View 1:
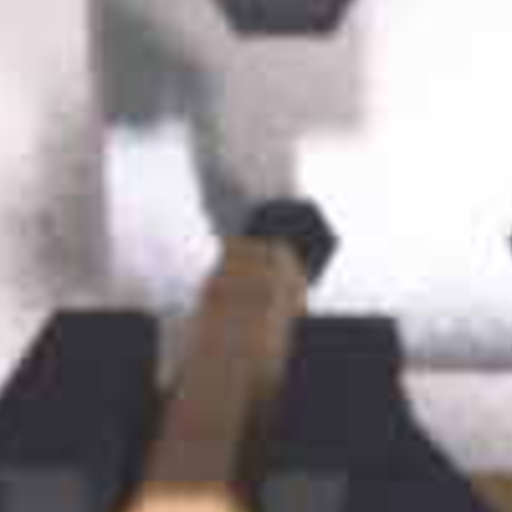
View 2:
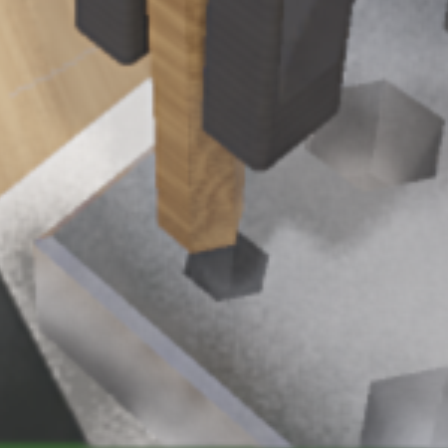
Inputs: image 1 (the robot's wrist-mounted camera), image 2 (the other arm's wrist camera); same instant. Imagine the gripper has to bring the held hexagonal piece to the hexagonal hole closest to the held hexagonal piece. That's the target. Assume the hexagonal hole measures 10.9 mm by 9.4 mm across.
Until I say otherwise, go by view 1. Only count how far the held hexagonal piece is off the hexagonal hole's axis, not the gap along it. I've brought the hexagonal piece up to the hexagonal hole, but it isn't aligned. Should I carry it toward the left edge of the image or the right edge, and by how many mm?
The right edge, 2.7 mm

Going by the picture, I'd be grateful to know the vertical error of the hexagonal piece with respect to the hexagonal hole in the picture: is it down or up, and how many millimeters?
Down, 1.9 mm

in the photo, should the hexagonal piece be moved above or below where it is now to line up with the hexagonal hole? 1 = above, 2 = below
1

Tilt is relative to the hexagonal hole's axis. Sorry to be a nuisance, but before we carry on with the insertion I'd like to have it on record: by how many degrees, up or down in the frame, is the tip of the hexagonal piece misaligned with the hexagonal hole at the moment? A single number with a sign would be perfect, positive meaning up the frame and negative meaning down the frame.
+3°

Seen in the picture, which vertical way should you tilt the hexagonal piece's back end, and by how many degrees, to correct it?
Up, 3°

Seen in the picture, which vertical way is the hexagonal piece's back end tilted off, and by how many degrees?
Down, 3°
